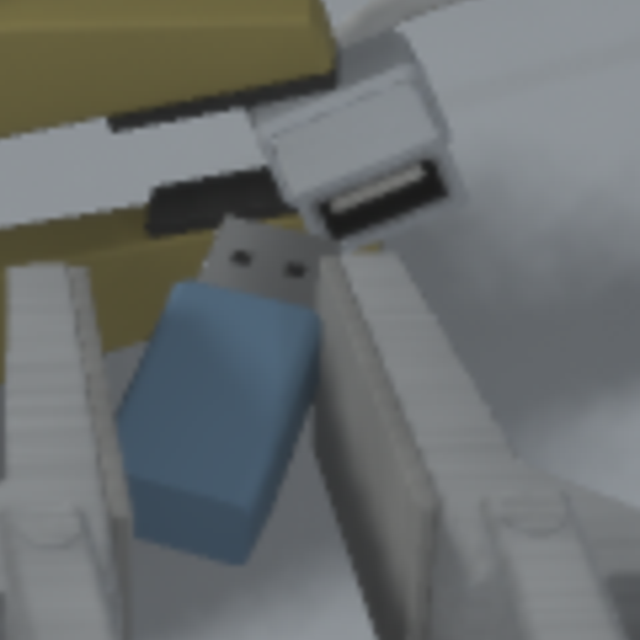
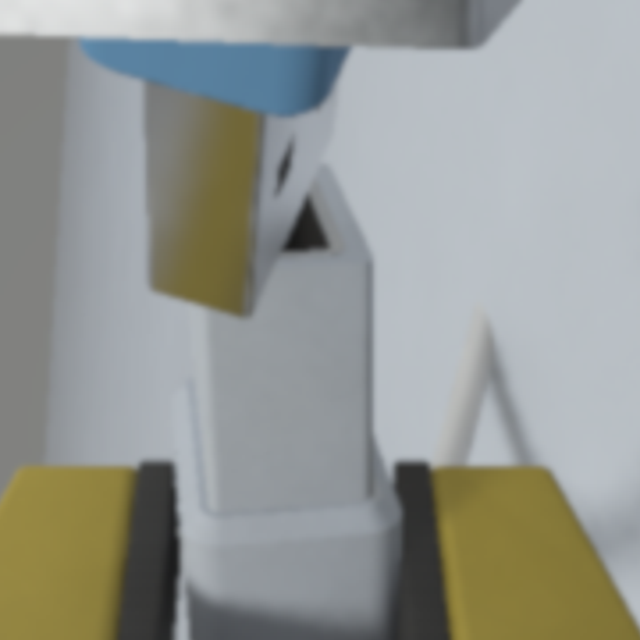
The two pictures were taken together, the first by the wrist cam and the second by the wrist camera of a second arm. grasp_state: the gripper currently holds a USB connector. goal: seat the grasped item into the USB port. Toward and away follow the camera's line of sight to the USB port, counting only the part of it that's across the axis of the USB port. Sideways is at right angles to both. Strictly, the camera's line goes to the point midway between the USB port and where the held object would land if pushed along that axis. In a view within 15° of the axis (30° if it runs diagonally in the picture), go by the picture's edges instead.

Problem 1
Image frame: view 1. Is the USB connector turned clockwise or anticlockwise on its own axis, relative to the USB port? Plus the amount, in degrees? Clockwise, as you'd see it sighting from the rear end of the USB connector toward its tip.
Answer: 24 degrees clockwise

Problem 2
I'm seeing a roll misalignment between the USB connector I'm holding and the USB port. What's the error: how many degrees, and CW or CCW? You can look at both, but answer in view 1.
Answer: 24° CW

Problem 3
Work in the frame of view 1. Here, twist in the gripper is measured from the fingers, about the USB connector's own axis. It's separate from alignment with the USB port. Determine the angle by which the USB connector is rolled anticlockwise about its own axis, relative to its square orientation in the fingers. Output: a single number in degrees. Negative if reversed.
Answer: 3

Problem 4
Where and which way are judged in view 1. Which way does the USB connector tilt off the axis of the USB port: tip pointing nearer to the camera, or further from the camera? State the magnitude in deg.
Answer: 4 degrees nearer

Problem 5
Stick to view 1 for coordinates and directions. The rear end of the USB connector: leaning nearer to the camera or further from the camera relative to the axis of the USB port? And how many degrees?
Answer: 4 degrees further

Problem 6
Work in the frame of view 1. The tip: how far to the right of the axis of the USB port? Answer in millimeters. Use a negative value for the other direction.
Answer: -10.6

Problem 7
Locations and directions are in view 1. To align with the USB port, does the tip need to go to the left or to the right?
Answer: Right

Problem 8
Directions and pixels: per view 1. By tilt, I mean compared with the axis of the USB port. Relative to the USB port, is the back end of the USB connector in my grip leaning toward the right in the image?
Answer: No

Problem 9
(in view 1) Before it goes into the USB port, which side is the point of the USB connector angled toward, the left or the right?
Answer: It's angled toward the right.
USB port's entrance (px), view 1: (382, 200)
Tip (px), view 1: (283, 243)
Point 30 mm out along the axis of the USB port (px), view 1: (455, 365)
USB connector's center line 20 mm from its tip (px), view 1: (226, 383)
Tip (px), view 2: (245, 209)
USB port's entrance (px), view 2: (269, 212)
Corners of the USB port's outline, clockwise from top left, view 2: (214, 179), (301, 174), (332, 251), (231, 257)
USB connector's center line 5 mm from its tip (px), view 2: (250, 122)
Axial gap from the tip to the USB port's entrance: 3.8 mm
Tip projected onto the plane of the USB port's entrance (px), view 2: (248, 291)
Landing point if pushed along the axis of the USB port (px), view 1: (277, 224)
